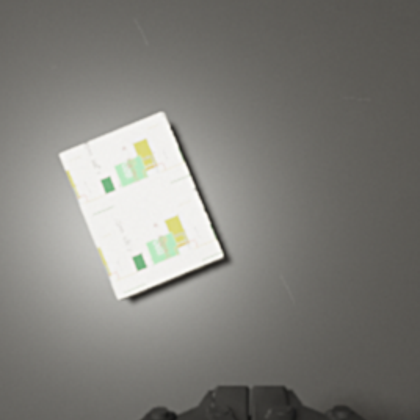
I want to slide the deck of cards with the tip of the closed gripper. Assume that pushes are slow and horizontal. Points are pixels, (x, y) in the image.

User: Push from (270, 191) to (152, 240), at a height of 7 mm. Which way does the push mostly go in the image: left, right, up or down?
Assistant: left

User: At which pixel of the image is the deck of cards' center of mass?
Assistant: (144, 207)

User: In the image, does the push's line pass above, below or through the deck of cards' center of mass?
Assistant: Below it

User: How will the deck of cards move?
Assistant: It slides, and turns clockwise by about 50° (seen from above).
